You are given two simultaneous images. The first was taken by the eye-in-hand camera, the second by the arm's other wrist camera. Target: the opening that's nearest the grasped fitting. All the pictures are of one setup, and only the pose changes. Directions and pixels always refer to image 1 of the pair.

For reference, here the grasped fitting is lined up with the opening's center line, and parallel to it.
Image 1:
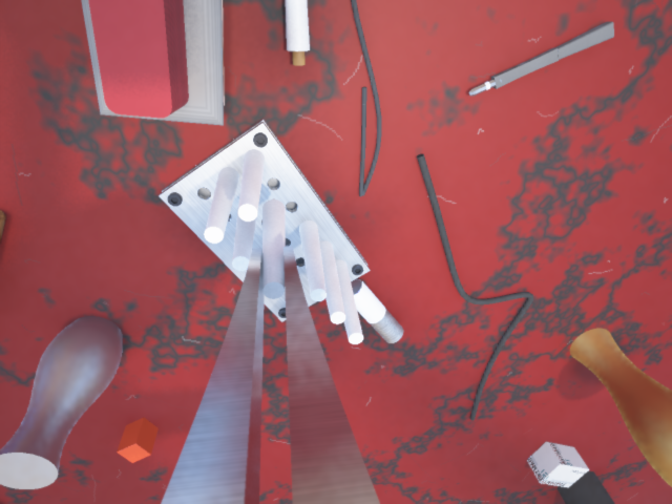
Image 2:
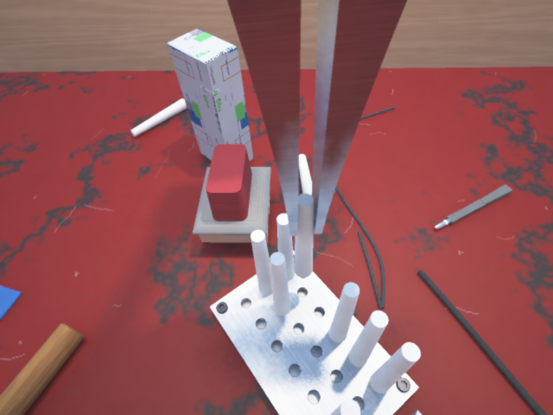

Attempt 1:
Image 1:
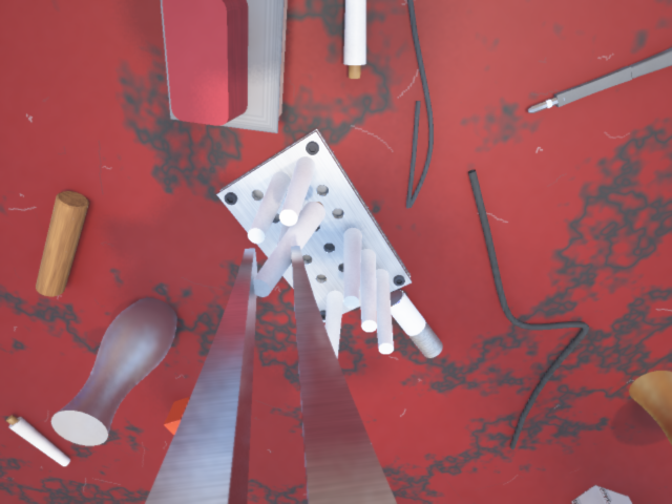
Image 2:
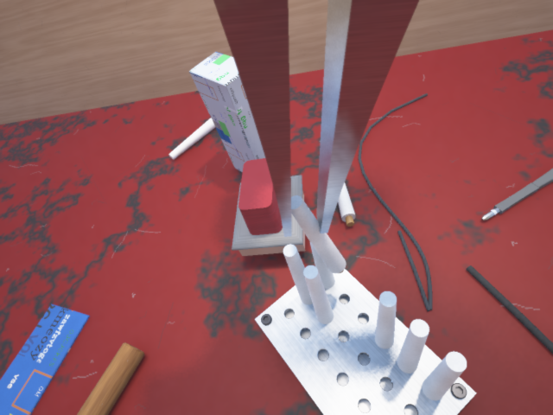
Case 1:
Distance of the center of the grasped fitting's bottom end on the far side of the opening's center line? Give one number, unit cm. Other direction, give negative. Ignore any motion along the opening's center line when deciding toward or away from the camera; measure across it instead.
-0.5
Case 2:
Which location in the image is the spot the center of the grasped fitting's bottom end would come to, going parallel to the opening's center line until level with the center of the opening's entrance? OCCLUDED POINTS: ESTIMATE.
(323, 182)
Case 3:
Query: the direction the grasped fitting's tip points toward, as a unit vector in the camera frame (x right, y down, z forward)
[0.24, -0.49, 0.84]

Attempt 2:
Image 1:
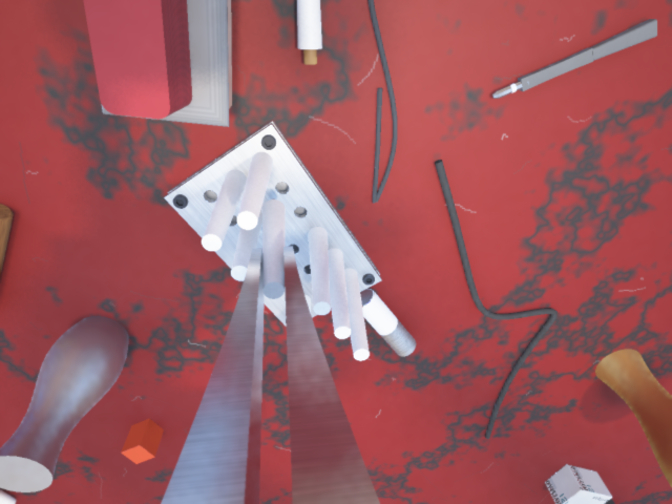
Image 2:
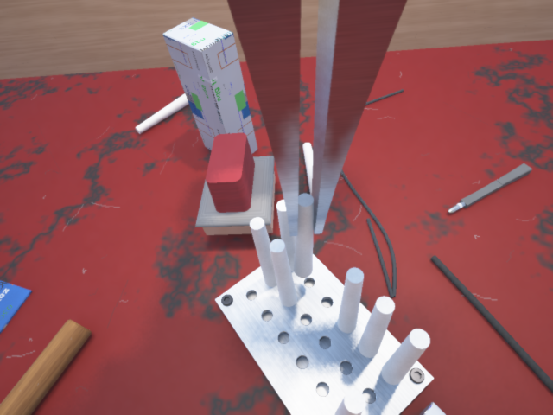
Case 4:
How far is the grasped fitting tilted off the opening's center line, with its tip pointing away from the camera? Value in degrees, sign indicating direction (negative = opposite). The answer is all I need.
0.8
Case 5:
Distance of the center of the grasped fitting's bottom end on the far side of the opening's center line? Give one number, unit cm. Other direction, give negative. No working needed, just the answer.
0.2
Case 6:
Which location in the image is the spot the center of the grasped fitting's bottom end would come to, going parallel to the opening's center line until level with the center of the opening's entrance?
(275, 191)
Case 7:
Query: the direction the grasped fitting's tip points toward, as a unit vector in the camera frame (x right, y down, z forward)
[-0.13, -0.52, 0.85]

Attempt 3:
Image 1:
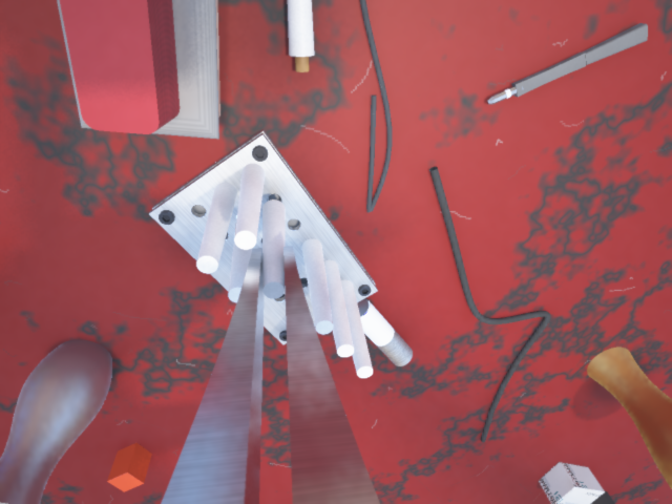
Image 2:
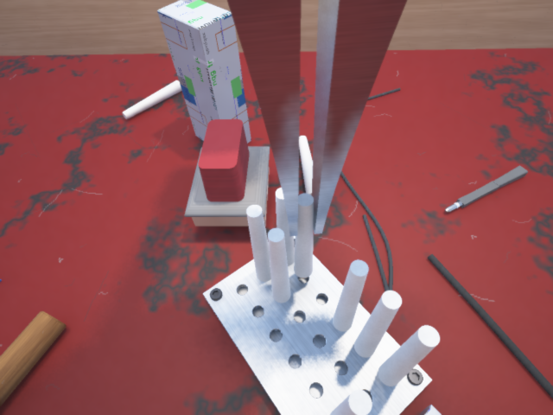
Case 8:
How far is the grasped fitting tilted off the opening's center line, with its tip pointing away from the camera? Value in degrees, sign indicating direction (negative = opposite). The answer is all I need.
0.2
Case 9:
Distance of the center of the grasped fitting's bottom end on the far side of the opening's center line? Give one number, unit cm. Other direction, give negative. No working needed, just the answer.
0.0
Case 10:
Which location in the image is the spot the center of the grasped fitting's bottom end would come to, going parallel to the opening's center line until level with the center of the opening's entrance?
(273, 200)
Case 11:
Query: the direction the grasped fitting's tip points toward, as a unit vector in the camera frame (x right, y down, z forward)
[-0.13, -0.51, 0.85]

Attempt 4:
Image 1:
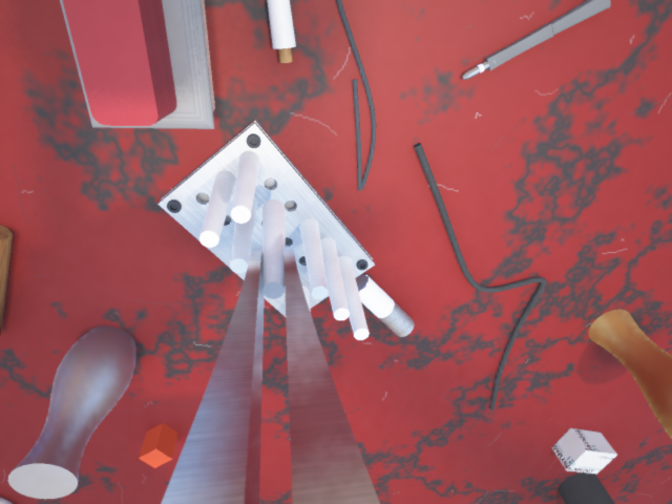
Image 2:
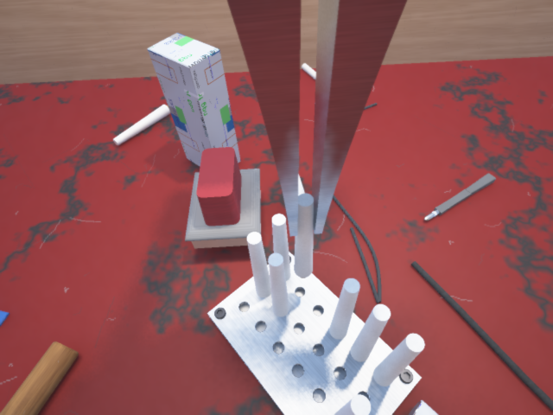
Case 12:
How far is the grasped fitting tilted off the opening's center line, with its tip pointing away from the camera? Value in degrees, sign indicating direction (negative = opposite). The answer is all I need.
0.0
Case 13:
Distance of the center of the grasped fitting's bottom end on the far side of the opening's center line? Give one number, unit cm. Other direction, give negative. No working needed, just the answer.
0.0
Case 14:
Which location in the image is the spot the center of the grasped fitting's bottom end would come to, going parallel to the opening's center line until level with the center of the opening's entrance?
(273, 184)
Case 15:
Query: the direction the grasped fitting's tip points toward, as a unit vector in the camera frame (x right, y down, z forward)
[-0.13, -0.51, 0.85]

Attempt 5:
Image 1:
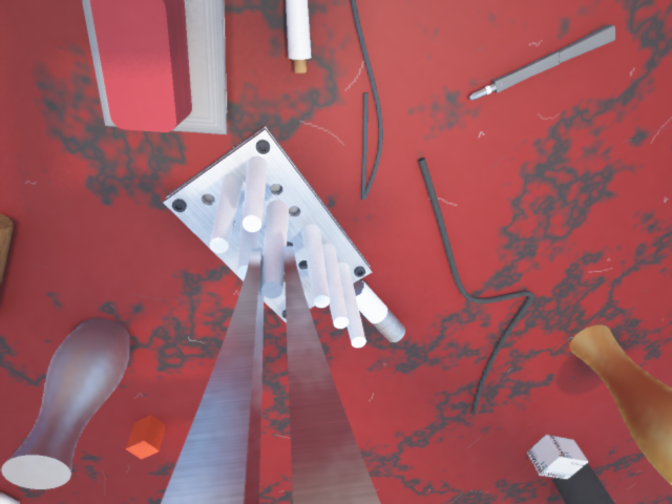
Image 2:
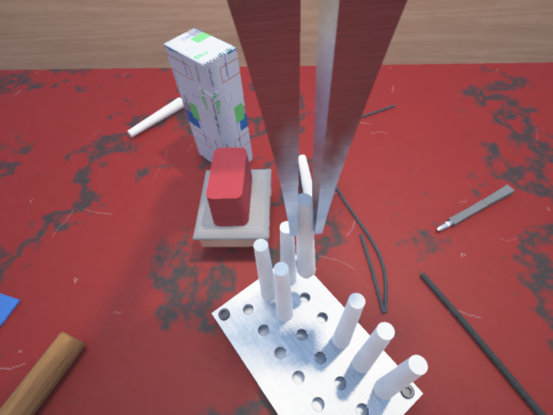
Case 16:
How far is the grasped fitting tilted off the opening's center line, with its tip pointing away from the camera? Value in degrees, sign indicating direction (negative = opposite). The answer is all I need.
1.9
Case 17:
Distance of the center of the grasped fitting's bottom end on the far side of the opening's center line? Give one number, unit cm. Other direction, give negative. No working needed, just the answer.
-0.3
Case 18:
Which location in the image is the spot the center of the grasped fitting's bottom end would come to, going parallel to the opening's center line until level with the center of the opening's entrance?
(277, 183)
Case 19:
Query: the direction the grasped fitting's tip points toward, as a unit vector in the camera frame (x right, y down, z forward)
[-0.10, -0.51, 0.86]
